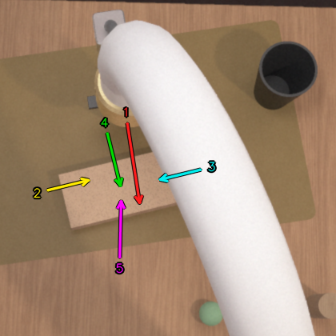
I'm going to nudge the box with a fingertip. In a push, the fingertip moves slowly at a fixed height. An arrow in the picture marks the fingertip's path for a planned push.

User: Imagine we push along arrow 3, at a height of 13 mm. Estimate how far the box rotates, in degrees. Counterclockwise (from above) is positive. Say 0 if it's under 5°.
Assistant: 0

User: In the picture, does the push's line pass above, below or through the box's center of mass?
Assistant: Through it

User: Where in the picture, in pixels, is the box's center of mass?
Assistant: [119, 189]

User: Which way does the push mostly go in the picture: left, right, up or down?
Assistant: left

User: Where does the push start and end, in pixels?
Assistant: From [200, 169] to [160, 179]
